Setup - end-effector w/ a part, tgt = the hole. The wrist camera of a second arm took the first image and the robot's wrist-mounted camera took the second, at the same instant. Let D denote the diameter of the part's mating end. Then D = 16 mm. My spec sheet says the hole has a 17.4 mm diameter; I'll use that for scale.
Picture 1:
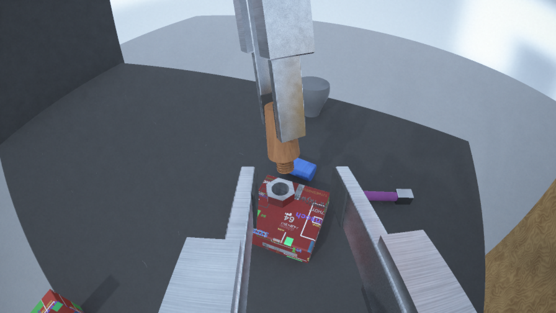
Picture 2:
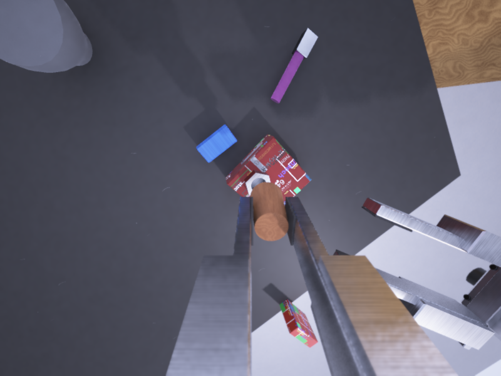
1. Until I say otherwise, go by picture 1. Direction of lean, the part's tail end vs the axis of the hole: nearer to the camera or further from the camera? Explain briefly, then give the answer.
If it were straight, the part would be seen about 45° from end-on
It's seen about 54° from end-on
Its tail end leans 54 - 45 = 9° further from the camera, so its tip points nearer to the camera
Answer: further
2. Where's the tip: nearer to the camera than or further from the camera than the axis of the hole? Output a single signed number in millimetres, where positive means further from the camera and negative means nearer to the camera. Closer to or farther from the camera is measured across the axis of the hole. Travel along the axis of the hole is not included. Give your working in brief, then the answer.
Picture 1: tip at [285, 169], hole at [280, 188]
Picture 2: tip at [264, 189], hole at [258, 185]
Let g be the gap along the axis, d the offset away from picture 1's camera, and s the offset to the right in picture 1
s ≈ 4.6 mm
In picture 1 it looks 17.8 mm out along the axis: 0.65 g + 0.76 d - 0.01 s = 17.8
In picture 2 it looks 6.2 mm out along the axis: 0.41 g - 0.77 d - 0.49 s = 6.2
Solving: g = 24.8 mm, d = 2.2 mm
Answer: 2.2
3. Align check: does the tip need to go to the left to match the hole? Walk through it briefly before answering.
Tip at [285, 169], hole at [280, 188]
Gap along the axis ≈ 24.8 mm
Pushed straight in, it lands at [285, 187]
Its miss has a component of 4.7 px to the right
Scale that way ≈ 1.03 px/mm
Offset = 4.7 / 1.03 = 4.6 mm
Answer: yes
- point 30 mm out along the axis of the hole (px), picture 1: [280, 166]
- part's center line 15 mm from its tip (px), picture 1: [284, 155]
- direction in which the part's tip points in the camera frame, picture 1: [0.12, 0.84, 0.53]
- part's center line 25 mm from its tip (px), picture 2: [267, 201]
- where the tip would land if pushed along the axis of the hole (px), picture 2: [259, 181]
